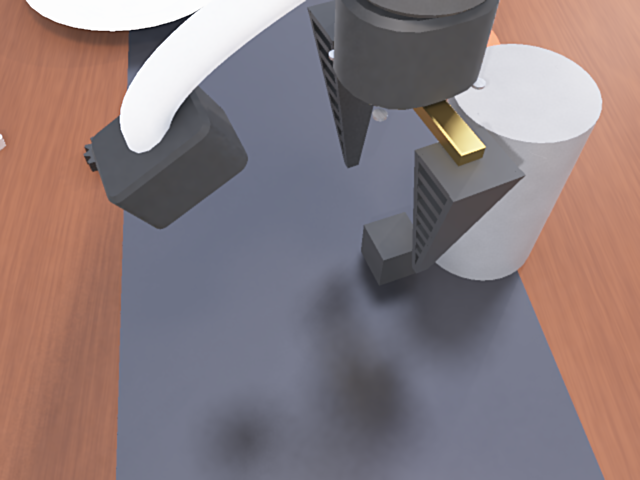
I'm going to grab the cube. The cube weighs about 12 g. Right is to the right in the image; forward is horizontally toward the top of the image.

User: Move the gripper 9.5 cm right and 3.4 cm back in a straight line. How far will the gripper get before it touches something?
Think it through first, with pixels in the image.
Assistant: Path of the gripper's tip: (383, 212) to (609, 276)
Height above the table: 5.0 cm to 5.0 cm
After 3.3 cm, a finger hits the cylinder at (455, 96).
Answer: About 3.3 cm
